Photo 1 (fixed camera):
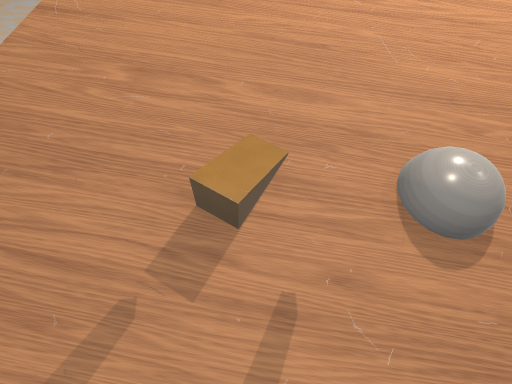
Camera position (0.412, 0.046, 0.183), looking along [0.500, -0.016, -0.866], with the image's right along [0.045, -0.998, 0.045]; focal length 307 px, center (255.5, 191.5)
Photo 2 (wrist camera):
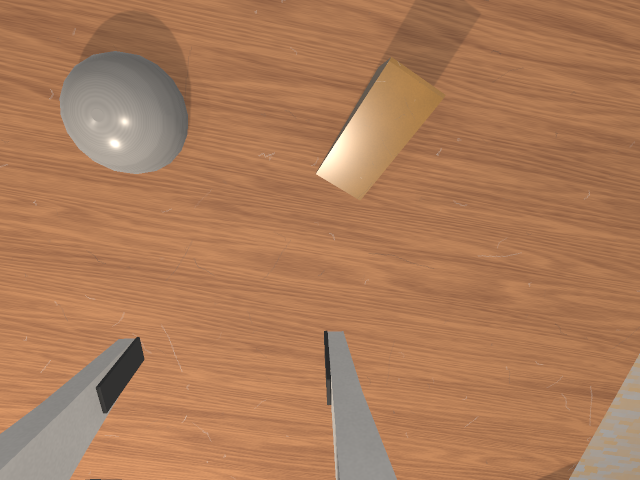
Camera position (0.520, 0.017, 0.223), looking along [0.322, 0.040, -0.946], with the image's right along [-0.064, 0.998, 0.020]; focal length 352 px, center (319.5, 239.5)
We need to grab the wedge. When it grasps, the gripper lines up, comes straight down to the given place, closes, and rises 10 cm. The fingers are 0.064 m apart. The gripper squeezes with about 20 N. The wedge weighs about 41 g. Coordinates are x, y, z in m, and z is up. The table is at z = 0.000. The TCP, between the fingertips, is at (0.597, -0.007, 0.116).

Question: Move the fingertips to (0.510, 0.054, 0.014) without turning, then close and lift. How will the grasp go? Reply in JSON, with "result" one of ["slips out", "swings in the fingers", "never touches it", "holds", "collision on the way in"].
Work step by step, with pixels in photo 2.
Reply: Open fingertips: (324, 106) and (439, 102)
Their height above the table: 0.014 m
Way in: clear.
The fingers overlap it by 0.021 m from their tips.
Width at the pads: 0.042 m
Once gripped, the pads press on it about 10° from head-on.
Weight: about 41 g
Center of mass: (381, 122), 0.013 m horizontally from the middle of where it's gripped
The pads can hold that.
Answer: {"result": "holds"}

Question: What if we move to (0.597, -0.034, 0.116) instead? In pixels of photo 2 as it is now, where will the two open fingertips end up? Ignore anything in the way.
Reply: (63, 344) and (247, 338)

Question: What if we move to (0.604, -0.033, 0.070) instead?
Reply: (131, 298) and (265, 294)

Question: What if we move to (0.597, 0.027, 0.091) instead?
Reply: (252, 315) and (402, 309)

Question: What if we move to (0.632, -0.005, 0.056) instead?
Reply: (202, 334) and (319, 330)

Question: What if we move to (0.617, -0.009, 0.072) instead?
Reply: (182, 327) and (313, 323)

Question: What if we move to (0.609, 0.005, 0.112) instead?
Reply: (183, 368) and (353, 362)

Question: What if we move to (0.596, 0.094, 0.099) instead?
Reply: (413, 332) and (568, 326)
